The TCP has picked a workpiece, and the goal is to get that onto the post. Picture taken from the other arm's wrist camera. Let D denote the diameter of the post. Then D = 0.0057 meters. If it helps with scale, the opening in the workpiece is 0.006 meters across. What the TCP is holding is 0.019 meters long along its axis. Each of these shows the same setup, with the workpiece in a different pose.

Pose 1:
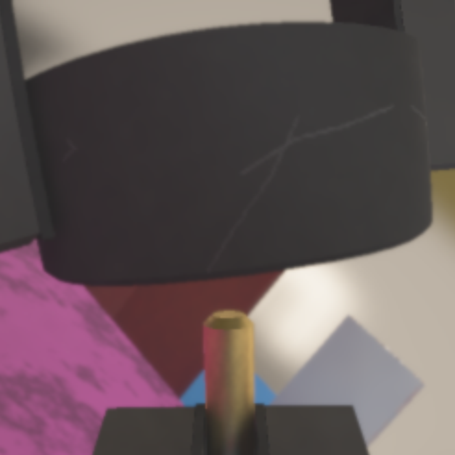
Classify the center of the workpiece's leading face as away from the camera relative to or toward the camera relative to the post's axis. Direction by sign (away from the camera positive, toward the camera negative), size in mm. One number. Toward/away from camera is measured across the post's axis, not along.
-1.8
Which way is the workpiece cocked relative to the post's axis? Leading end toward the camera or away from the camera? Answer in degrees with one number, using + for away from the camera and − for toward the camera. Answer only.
4
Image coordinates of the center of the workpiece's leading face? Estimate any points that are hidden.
(236, 235)
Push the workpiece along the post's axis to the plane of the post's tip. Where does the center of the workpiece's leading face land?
(237, 317)

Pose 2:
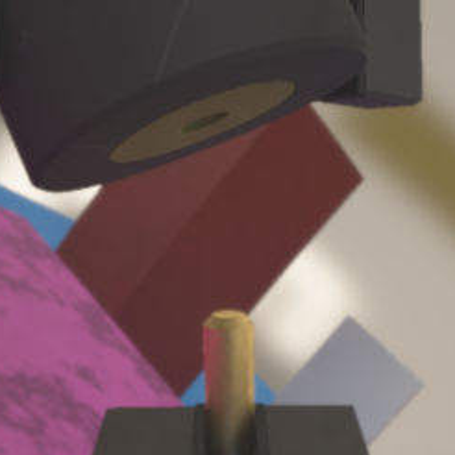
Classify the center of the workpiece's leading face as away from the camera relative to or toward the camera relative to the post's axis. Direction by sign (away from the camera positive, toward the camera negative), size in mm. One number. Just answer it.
4.2
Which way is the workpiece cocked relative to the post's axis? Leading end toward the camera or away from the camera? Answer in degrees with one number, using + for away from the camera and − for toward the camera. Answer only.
-6
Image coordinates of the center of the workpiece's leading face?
(203, 122)
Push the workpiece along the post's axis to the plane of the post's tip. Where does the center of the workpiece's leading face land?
(207, 307)

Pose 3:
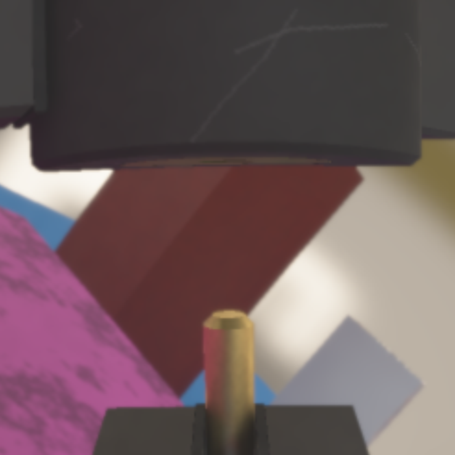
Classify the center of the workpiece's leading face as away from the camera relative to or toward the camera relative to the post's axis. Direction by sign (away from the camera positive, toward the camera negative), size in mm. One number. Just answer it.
0.0
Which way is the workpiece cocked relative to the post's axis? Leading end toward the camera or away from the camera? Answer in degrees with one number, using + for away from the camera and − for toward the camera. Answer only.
0
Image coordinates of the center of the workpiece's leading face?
(225, 161)
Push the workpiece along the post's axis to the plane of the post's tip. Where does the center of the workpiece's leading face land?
(228, 314)

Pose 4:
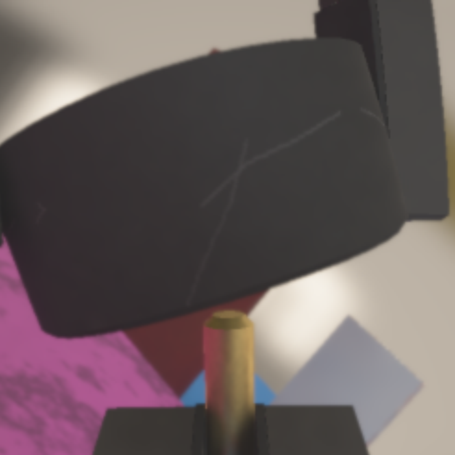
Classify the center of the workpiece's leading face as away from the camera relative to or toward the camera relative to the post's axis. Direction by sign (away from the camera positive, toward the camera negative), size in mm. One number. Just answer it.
-1.2
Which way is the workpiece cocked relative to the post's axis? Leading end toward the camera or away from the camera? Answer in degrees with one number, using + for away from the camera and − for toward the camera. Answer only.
1
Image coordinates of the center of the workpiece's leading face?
(222, 266)
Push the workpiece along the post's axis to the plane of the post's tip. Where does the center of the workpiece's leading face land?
(223, 316)

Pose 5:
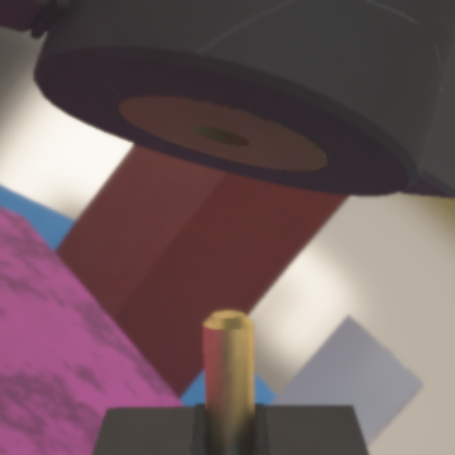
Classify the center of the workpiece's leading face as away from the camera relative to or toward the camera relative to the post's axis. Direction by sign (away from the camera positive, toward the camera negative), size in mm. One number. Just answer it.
-1.5
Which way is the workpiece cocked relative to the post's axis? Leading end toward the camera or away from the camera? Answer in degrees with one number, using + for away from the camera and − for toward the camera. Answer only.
-10
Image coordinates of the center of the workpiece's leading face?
(222, 136)
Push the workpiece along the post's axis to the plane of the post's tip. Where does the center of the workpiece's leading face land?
(225, 317)

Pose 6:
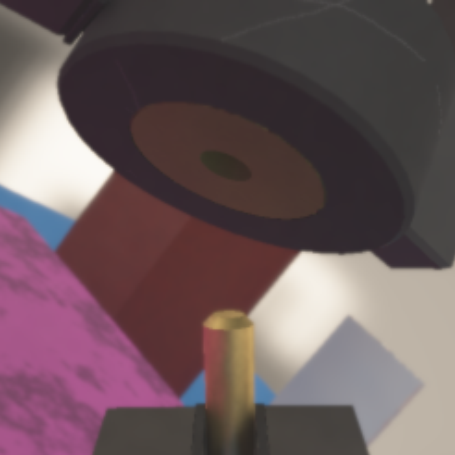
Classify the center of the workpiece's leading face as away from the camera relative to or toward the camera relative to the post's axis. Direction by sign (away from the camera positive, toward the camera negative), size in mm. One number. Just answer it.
0.0
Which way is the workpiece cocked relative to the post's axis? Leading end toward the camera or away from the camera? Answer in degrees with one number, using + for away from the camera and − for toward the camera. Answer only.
-26
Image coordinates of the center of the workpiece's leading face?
(225, 166)
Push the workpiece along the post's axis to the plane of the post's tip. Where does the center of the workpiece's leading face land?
(228, 314)

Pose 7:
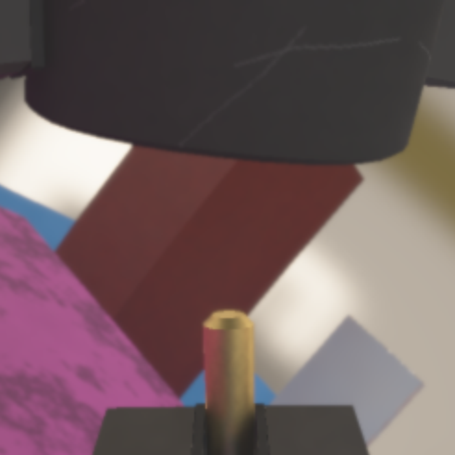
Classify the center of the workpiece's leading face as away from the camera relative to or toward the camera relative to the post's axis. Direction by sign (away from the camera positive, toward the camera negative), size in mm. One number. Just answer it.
1.0
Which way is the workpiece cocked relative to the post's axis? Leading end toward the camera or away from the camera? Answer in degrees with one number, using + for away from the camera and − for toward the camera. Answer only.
20
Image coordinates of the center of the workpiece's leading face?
(218, 105)
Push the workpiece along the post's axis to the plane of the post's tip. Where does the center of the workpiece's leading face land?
(222, 312)

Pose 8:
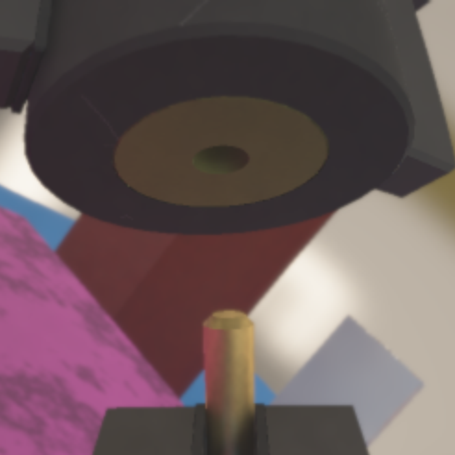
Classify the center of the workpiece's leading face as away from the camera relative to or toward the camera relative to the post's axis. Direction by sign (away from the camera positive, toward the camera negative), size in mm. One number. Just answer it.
-1.1
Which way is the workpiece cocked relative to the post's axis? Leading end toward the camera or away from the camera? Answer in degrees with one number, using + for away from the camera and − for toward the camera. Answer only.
-29
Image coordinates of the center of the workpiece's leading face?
(220, 160)
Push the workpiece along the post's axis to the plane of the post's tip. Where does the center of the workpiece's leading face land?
(223, 316)
